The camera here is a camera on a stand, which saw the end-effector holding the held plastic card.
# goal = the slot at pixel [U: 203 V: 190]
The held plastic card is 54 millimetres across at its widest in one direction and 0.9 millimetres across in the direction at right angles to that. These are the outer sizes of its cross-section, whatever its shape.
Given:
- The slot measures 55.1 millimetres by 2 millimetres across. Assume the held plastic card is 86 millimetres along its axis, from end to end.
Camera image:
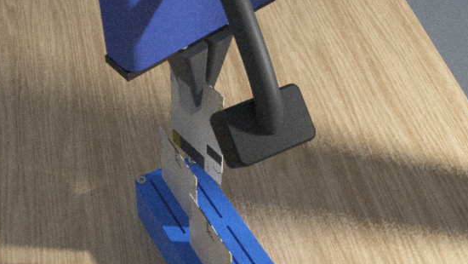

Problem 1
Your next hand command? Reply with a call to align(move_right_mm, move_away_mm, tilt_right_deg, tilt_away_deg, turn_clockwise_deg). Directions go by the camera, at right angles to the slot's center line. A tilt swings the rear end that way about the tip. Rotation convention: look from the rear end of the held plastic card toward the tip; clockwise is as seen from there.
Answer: align(4.1, -7.0, 0, 1, 11)
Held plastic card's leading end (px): (197, 163)
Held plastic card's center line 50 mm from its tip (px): (196, 113)
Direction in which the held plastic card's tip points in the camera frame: [0.02, 0.69, 0.72]
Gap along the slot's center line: 22.2 mm
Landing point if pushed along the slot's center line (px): (197, 183)
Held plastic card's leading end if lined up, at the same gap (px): (203, 170)
